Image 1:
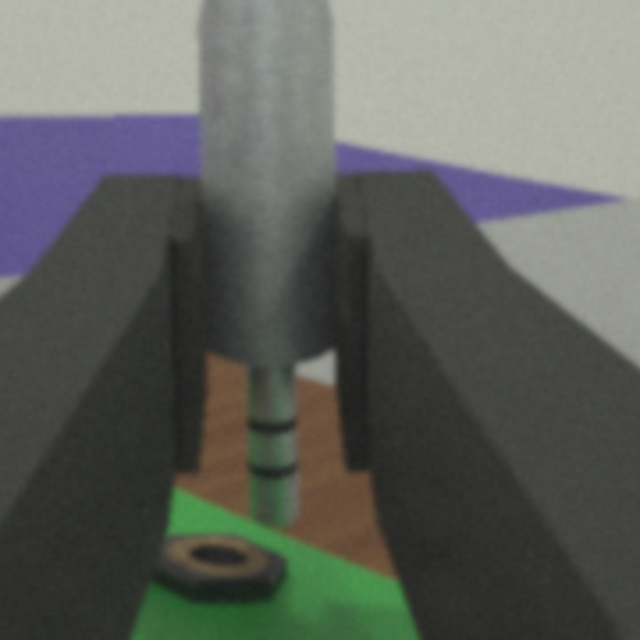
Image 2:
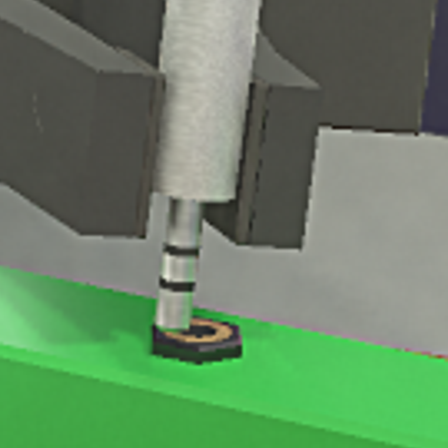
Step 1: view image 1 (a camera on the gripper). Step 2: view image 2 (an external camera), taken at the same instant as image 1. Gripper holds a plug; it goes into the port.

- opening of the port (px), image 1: (218, 556)
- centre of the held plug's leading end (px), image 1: (273, 521)
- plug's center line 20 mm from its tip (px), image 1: (269, 262)
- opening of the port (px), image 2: (196, 331)
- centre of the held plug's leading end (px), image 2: (171, 329)
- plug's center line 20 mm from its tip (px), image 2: (196, 130)
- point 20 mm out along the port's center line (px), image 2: (205, 138)
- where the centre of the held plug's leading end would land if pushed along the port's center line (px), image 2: (170, 345)
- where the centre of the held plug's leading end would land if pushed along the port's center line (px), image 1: (271, 541)
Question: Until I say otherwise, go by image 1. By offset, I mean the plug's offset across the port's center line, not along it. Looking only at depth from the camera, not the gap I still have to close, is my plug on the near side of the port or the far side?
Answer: It's on the far side.
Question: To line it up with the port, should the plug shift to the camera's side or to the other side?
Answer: the camera's side
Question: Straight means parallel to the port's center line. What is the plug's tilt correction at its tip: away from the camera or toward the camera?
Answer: The tip needs 5° toward the camera.
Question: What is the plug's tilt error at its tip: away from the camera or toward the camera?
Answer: The tip is off by 5° away from the camera.
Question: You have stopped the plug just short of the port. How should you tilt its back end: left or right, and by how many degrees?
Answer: Right, 6°
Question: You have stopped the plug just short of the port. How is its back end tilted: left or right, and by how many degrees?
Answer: Left, 6°
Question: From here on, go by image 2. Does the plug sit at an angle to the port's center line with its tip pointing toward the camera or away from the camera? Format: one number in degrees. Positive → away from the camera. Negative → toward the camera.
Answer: -7
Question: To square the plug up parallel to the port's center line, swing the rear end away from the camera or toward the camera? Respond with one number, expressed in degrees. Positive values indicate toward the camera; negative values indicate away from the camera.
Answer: +7
